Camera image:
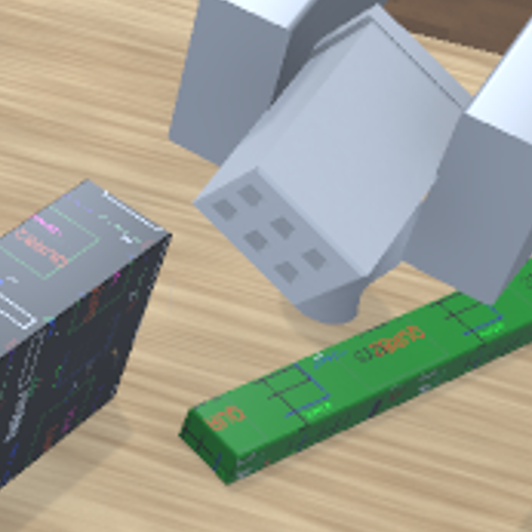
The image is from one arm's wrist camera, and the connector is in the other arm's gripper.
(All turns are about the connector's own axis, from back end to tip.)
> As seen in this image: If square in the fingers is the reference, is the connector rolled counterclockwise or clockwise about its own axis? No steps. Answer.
clockwise
